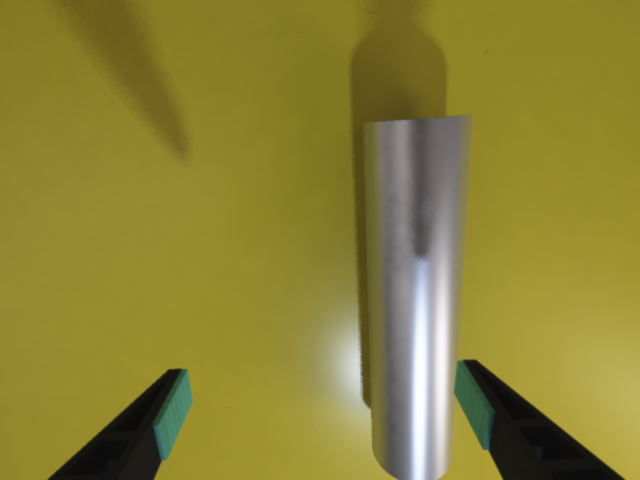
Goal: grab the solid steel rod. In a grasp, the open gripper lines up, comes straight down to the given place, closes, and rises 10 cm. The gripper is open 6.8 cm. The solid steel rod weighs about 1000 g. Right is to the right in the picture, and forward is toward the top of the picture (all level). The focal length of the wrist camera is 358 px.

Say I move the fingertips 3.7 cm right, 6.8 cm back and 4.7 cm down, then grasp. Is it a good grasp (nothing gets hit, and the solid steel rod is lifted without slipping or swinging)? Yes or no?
No
